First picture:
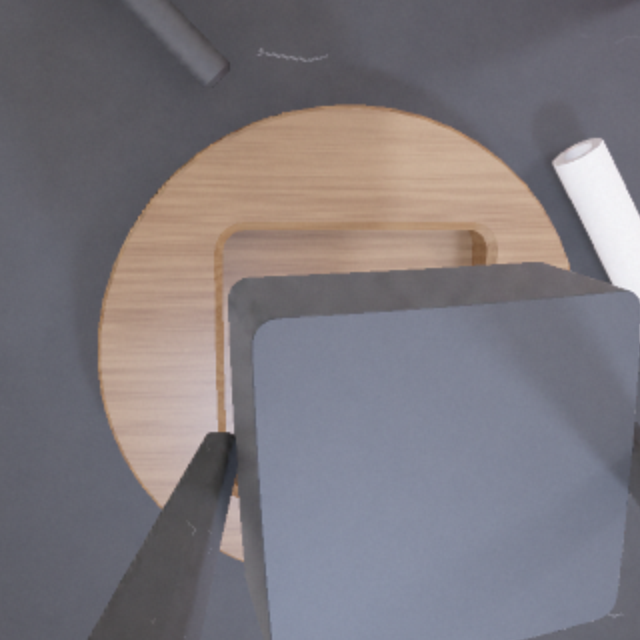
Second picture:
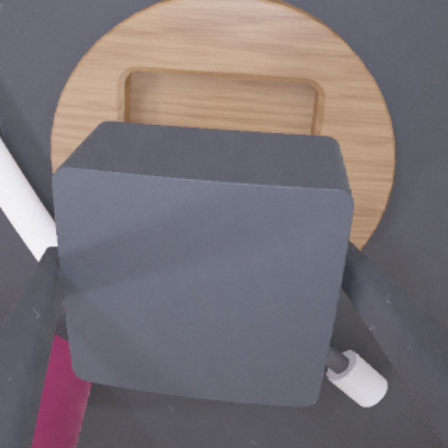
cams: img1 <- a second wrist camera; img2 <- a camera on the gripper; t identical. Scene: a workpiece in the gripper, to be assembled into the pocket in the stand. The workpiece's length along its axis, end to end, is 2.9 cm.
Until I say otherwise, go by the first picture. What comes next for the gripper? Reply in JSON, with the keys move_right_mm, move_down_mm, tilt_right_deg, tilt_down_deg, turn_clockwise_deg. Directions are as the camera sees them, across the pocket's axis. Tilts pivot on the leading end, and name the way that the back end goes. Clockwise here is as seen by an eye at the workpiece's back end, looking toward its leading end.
{"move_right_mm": 2.2, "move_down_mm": -0.2, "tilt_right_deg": -2, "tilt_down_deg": 0, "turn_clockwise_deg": 2}
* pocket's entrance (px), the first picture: [359, 364]
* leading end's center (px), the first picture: [401, 431]
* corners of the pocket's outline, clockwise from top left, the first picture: [223, 231], [490, 230], [479, 473], [229, 493]
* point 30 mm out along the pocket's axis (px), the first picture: [394, 407]
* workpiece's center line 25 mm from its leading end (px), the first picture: [453, 488]
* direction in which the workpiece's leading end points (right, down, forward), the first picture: [-0.33, -0.06, 0.94]
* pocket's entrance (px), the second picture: [215, 169]
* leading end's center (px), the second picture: [211, 237]
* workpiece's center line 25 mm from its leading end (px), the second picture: [197, 294]
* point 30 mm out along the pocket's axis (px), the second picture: [207, 214]
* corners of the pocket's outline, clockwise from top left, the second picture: [123, 71], [320, 85], [298, 256], [122, 240]
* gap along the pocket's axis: 42 mm
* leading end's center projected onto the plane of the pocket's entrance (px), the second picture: [222, 169]
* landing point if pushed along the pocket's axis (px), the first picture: [350, 365]
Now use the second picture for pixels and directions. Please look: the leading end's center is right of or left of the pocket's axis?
right
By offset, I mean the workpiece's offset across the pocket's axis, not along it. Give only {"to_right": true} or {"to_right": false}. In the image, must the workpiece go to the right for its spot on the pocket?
{"to_right": false}
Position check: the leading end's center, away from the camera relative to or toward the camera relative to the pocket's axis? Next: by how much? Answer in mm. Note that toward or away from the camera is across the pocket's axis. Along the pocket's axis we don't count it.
0 mm
